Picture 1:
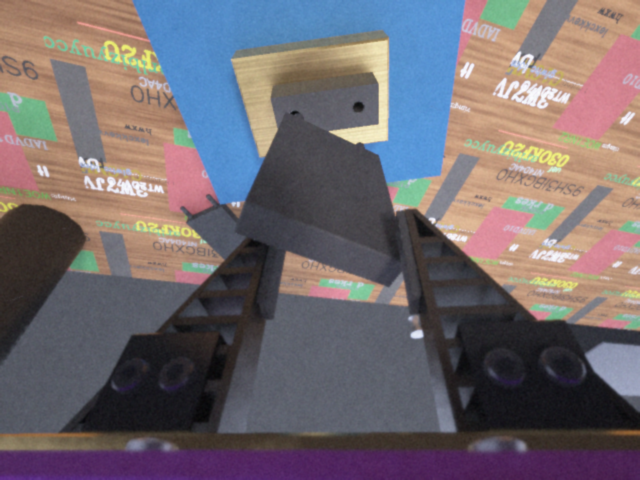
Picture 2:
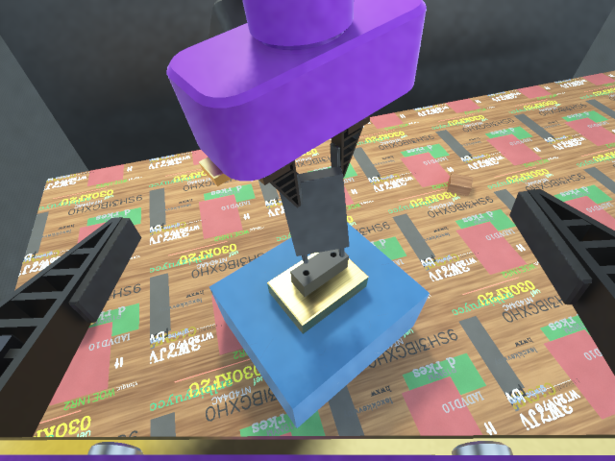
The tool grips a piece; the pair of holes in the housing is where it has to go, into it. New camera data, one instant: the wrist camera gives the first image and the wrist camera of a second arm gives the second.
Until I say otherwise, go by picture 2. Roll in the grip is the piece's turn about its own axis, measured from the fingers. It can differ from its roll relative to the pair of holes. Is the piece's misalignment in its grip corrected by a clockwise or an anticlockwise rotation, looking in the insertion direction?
Anticlockwise
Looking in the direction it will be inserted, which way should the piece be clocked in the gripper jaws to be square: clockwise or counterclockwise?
Counterclockwise
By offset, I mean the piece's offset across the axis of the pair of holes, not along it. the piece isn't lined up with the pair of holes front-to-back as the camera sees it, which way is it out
forward, toward the camera
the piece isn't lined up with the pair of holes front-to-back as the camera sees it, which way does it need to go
back, away from the camera
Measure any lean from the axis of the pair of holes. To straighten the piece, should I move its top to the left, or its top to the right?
Top to the right
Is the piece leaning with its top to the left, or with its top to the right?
Top to the left
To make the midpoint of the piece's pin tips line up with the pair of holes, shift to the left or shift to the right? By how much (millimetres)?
3.2 mm left
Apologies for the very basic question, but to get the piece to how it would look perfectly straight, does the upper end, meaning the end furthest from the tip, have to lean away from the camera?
No
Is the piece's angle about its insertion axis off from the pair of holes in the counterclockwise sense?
No.
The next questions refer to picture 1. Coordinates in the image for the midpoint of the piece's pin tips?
[329, 132]
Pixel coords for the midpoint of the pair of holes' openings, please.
[326, 111]
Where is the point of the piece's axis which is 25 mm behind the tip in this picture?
[328, 154]
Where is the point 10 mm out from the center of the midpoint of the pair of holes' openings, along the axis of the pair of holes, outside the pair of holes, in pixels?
[328, 120]
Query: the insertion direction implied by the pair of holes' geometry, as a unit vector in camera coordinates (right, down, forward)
[-0.07, -0.68, 0.73]
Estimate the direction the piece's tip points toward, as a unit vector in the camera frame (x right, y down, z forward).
[0.01, -0.59, 0.81]
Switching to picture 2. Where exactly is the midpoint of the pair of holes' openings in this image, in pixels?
[320, 263]
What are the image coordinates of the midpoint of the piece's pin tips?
[324, 258]
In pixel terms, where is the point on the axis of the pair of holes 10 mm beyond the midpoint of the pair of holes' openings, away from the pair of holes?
[320, 256]
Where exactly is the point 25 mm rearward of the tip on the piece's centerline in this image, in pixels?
[320, 237]
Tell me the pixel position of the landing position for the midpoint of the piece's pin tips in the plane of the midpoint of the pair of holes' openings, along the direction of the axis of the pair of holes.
[323, 267]
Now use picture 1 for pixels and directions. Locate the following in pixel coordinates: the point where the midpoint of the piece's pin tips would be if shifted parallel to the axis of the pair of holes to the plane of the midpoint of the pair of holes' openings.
[328, 121]
